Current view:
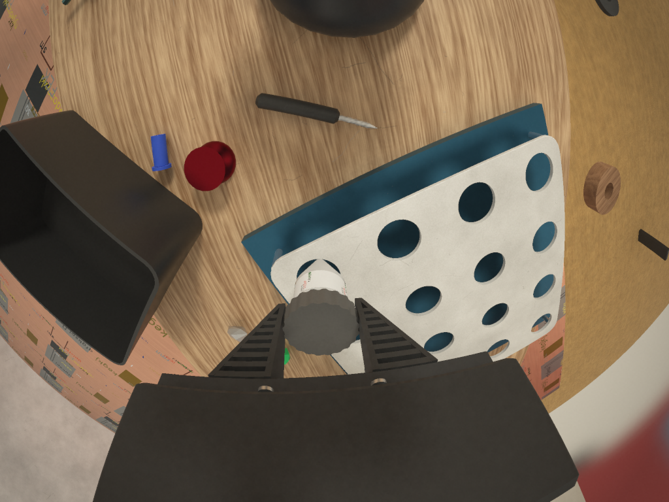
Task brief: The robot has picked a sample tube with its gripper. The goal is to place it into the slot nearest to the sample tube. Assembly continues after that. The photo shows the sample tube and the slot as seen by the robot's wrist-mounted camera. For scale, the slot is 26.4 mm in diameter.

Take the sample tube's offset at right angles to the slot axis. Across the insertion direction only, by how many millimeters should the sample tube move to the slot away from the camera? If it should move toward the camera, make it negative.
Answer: +10.1 mm
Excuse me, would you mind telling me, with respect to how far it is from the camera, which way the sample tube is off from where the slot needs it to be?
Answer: Too near the camera
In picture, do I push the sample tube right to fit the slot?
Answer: No
